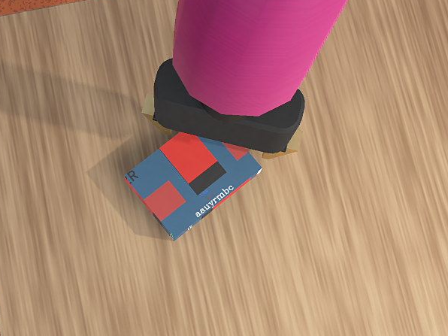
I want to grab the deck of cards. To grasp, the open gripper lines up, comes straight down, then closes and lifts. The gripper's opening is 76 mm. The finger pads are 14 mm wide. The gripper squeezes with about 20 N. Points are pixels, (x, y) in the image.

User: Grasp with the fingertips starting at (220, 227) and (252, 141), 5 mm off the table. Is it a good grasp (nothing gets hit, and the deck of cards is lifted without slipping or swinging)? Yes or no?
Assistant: No
